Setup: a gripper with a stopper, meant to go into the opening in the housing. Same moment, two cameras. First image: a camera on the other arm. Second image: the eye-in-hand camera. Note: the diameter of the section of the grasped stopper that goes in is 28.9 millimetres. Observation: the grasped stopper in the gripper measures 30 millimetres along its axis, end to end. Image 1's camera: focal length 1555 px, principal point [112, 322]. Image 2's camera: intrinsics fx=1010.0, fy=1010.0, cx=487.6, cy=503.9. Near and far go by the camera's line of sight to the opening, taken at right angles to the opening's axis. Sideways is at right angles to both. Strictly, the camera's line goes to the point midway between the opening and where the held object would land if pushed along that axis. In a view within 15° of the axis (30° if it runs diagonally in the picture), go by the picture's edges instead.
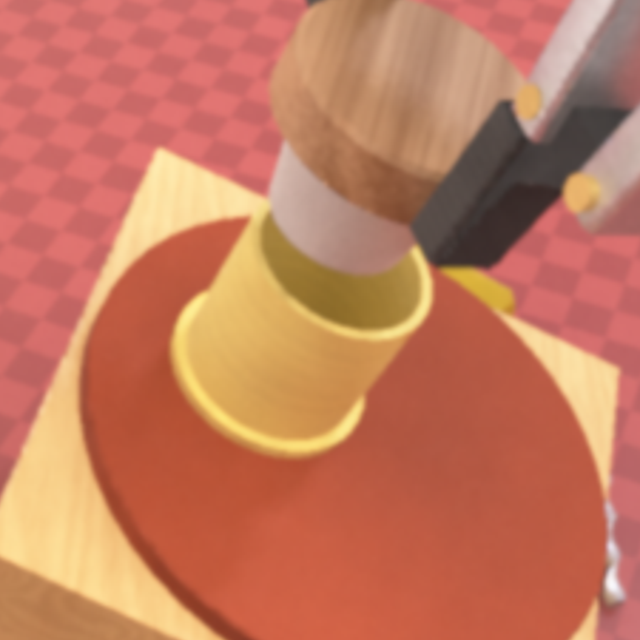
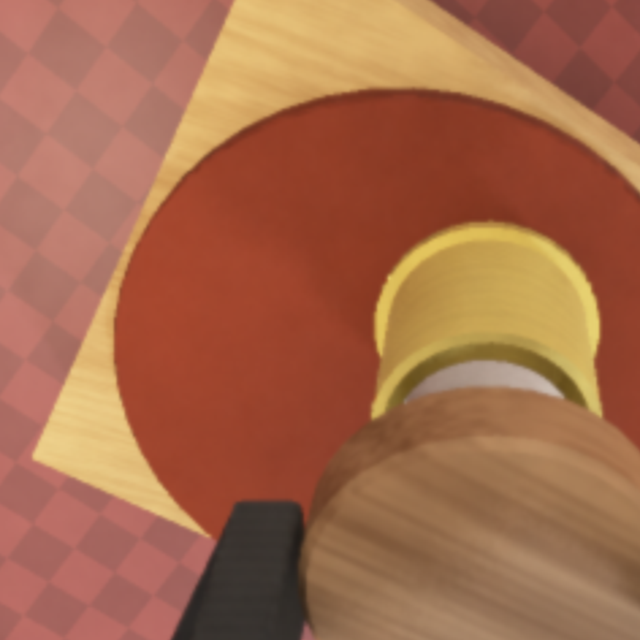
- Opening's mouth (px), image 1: [342, 260]
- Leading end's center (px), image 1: [338, 217]
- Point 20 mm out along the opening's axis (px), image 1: [396, 180]
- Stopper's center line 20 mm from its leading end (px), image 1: [393, 129]
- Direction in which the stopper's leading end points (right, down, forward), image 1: [-0.31, 0.61, 0.72]
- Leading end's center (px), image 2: [485, 441]
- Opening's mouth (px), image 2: [486, 435]
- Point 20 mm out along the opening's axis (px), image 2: [486, 524]
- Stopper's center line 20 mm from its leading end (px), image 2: [487, 540]
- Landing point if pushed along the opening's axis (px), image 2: [485, 396]
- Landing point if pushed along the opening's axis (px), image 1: [309, 260]
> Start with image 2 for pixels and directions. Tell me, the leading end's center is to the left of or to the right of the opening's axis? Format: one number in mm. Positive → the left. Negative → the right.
+0.3
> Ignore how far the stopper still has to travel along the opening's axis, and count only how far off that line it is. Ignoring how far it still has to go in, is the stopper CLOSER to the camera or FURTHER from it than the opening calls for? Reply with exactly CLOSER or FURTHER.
CLOSER
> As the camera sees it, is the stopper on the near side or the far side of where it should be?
the near side
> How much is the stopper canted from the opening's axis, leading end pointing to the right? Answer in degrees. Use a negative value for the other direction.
-0.9
